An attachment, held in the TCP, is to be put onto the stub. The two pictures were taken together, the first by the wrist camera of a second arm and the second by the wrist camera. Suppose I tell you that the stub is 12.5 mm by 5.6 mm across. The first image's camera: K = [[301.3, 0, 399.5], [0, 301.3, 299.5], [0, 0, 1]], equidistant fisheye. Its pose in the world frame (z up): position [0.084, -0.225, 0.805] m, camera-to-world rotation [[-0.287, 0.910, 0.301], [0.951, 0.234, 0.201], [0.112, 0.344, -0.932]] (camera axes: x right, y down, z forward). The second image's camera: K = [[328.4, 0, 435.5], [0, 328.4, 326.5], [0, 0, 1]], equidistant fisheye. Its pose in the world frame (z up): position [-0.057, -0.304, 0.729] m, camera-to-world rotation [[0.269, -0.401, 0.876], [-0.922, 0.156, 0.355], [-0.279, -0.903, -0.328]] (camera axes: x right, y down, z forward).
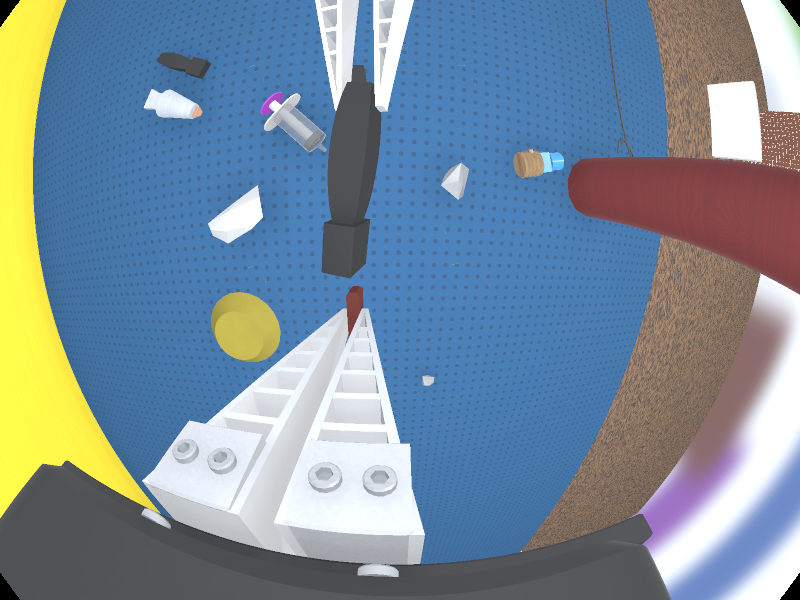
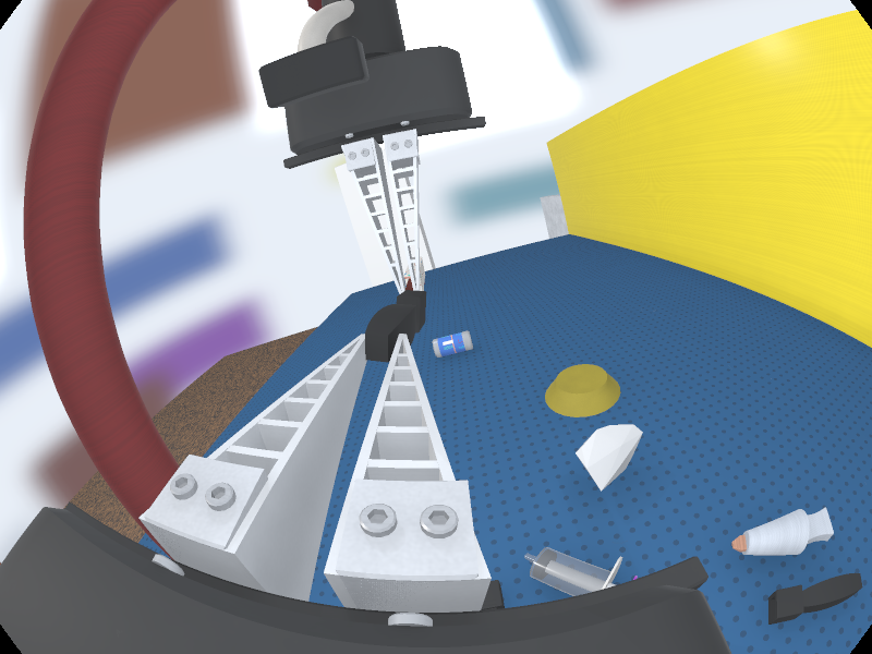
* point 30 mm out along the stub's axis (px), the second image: [406, 319]
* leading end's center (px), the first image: [344, 267]
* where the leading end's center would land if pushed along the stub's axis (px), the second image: [416, 302]
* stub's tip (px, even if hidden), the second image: [410, 303]
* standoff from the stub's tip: 9.5 mm
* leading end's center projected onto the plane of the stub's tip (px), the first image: [345, 289]
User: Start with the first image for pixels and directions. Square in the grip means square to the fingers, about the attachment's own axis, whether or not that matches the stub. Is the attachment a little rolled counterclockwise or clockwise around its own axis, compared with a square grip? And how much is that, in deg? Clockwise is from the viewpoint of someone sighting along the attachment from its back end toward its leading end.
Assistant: clockwise, 3 degrees
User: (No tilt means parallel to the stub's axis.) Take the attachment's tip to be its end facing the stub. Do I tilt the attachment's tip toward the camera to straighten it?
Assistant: Yes.
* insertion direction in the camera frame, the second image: [-0.01, -0.36, 0.93]
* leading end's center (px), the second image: [415, 306]
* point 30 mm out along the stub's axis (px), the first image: [352, 219]
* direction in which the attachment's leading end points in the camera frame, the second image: [0.14, -0.27, 0.95]
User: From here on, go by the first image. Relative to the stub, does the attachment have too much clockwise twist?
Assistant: Yes.
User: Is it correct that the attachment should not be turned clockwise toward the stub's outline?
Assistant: Yes
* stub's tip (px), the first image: [354, 289]
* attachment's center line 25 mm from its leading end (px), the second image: [405, 316]
